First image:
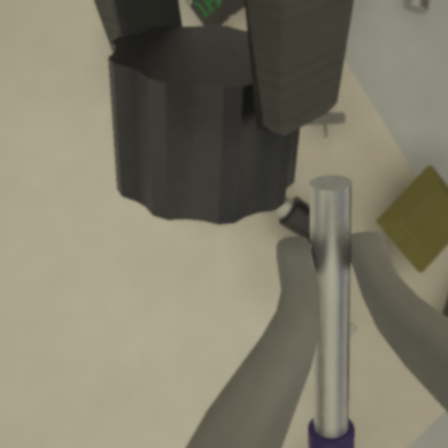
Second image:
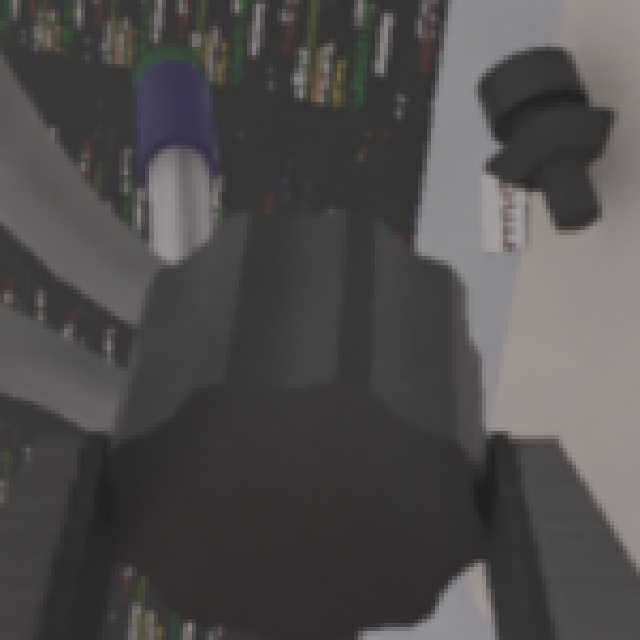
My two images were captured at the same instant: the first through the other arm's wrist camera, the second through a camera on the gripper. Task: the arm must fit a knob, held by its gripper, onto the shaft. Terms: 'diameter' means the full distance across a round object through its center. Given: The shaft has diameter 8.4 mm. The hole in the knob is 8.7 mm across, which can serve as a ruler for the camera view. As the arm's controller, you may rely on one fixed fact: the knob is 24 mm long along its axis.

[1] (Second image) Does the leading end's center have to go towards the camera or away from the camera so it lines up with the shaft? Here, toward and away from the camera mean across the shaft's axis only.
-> Away
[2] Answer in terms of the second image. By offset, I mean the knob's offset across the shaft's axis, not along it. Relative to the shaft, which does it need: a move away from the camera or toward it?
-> away
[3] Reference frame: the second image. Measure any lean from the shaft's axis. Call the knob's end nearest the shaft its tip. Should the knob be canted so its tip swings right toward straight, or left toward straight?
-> Left
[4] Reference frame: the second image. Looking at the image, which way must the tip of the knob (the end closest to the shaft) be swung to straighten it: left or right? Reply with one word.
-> left
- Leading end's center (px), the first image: (205, 179)
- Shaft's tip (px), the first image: (330, 182)
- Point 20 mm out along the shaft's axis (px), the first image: (330, 79)
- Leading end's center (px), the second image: (309, 344)
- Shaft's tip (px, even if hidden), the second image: (201, 483)
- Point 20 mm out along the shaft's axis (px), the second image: (211, 627)
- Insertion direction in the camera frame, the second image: [-0.10, -0.63, 0.77]
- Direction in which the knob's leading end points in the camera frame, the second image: [0.06, -0.64, 0.77]
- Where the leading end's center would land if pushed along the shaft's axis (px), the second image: (304, 315)
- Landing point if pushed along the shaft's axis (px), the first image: (207, 202)
